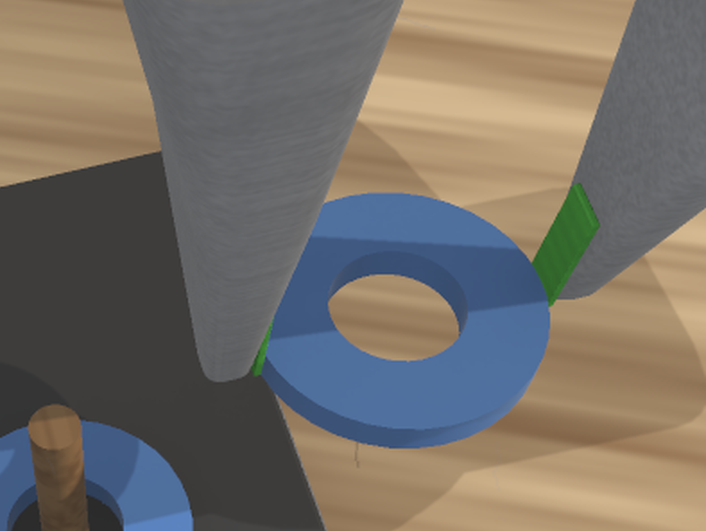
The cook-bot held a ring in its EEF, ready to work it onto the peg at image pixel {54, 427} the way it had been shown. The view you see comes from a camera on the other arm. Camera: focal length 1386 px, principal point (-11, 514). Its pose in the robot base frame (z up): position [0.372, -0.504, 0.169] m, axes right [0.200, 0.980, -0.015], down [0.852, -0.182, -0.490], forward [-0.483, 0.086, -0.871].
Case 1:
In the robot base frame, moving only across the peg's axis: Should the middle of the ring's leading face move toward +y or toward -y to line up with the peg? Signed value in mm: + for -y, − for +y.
40.1

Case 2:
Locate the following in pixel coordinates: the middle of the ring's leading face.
(390, 327)

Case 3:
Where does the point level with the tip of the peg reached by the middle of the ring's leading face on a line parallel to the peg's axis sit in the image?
(387, 336)

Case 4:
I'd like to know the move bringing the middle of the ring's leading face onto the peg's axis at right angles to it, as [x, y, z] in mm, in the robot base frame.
[1.9, -40.1, -3.4]

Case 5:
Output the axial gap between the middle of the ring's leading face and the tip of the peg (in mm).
1.9 mm

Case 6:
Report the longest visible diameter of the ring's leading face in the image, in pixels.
295 px

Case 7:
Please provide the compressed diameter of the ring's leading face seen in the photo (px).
230 px

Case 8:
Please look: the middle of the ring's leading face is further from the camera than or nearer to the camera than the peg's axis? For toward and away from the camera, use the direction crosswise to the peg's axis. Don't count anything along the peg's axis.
further

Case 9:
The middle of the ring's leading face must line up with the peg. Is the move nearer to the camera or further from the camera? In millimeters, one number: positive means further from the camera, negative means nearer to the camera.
-15.8

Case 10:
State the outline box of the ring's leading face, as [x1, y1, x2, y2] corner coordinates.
[245, 217, 539, 449]

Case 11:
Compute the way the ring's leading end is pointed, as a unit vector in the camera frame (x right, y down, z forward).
[0.06, 0.48, 0.87]

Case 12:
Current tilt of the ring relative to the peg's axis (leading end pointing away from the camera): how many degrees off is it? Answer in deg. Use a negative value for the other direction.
-0.8

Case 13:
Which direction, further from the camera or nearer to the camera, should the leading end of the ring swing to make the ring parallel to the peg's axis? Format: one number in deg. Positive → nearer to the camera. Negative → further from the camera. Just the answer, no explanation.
-0.8

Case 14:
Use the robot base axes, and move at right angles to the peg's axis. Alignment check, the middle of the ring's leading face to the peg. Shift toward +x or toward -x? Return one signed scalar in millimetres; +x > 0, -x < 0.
1.9

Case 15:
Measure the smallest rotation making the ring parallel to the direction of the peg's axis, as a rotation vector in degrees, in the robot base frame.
[2, 0, 0]
